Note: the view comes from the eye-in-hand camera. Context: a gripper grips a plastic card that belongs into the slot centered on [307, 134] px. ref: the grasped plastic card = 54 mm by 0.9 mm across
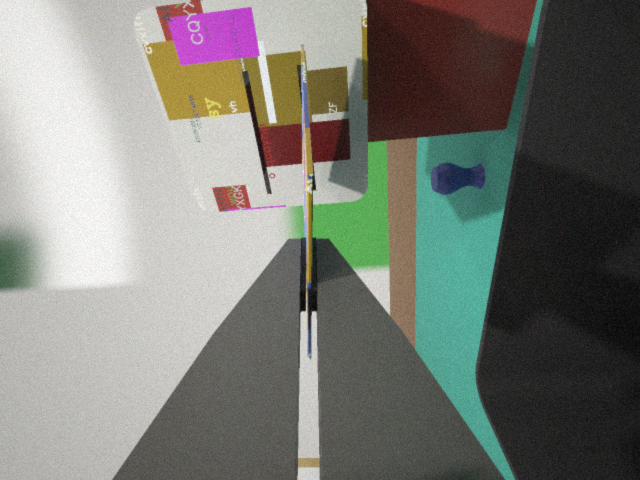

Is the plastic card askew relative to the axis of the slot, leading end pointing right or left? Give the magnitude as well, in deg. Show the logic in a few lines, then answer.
Leading end at (303, 120)
50 mm back along its center line: (305, 190)
If it were straight, that would be at (295, 176)
The difference has a component of 12.4 px right
At about 3.59 px/mm, that's 12.4 / 3.59 = 3.5 mm
Its tail end leans asin(3.5 / 50) = 4° that way, so its leading end points left
Answer: 4° left
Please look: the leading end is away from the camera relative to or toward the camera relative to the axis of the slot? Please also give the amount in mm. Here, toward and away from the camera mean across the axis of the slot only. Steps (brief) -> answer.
Leading end at (303, 120), slot at (307, 134)
Gap along the axis ≈ 9.0 mm
Pushed straight in, it lands at (304, 113)
Its miss has a component of 20.2 px toward the camera
Scale that way ≈ 2.33 px/mm
Offset = 20.2 / 2.33 = 8.7 mm
Answer: 8.7 mm toward
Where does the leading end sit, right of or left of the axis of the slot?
Left
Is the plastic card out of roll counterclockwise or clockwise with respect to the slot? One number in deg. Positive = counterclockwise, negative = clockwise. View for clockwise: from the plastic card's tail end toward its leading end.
-6
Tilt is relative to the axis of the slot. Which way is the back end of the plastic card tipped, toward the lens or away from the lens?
Away from the lens
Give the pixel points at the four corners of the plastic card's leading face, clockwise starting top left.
(301, 48), (303, 48), (304, 175), (302, 175)
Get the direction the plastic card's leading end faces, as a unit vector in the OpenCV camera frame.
[-0.03, -0.65, 0.76]
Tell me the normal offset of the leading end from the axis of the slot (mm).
9.0
